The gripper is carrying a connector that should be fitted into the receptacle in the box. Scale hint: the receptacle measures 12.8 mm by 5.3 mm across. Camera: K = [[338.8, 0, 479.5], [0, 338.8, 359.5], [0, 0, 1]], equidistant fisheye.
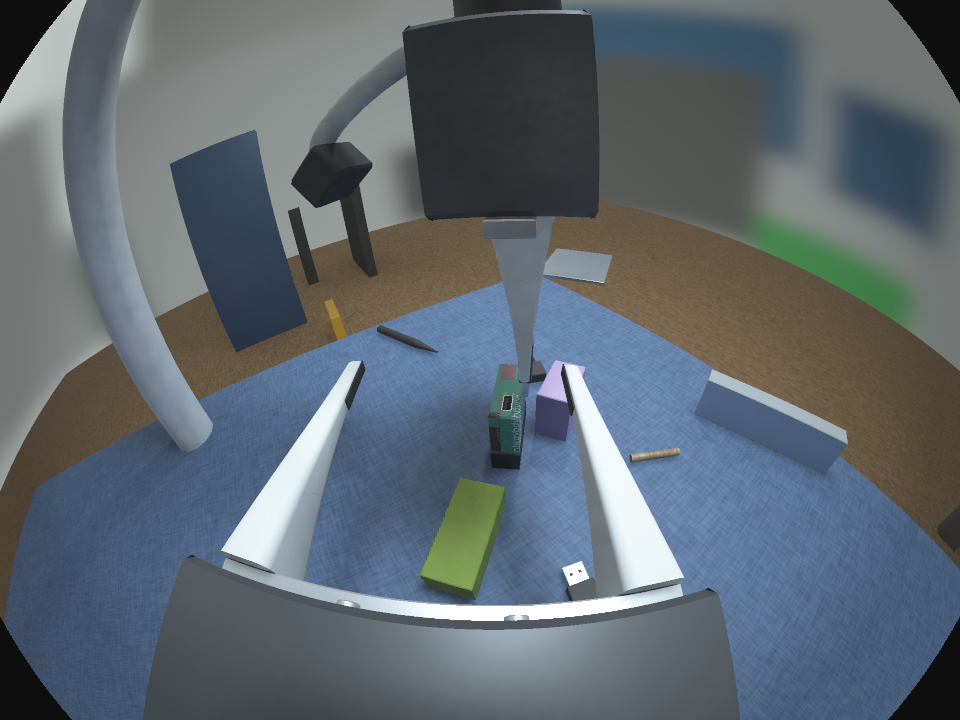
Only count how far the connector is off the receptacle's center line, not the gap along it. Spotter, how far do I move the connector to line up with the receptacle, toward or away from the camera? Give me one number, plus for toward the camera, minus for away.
+6.9 mm
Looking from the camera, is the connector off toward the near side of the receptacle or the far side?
Far side
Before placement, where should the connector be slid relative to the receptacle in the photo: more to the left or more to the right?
It should be slid more to the left.
